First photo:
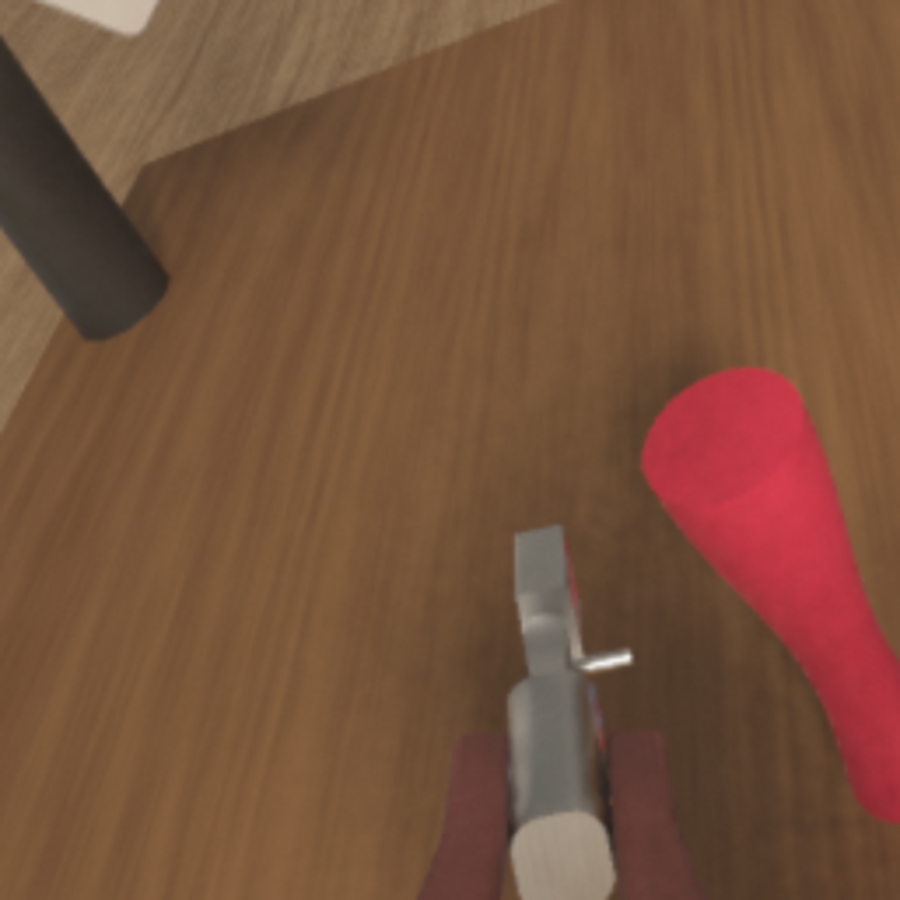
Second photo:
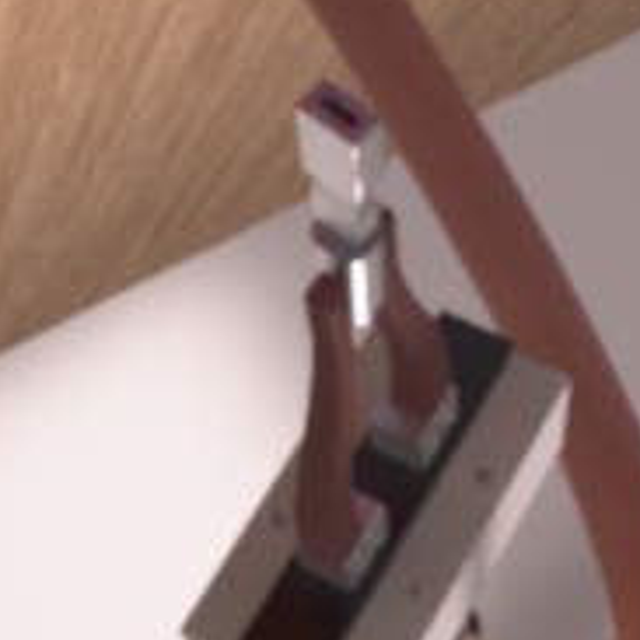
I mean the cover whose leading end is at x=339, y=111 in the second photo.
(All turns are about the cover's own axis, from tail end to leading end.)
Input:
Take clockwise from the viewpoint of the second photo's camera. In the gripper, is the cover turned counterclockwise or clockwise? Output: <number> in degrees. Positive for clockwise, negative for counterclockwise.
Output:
10
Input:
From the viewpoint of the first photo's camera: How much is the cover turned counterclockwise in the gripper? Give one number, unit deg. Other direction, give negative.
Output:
10
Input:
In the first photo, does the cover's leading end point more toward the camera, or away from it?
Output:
Away
